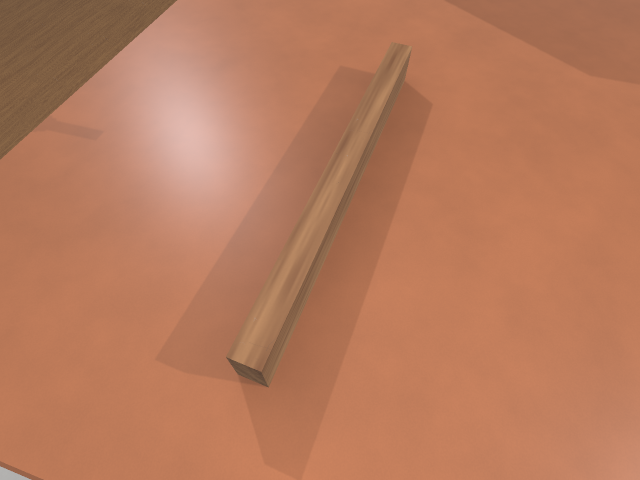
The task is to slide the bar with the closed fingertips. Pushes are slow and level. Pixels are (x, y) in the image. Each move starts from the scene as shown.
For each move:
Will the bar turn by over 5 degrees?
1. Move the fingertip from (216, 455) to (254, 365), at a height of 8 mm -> No.
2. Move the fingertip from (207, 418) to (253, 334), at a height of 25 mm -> No.
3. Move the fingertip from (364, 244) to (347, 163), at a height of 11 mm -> No.
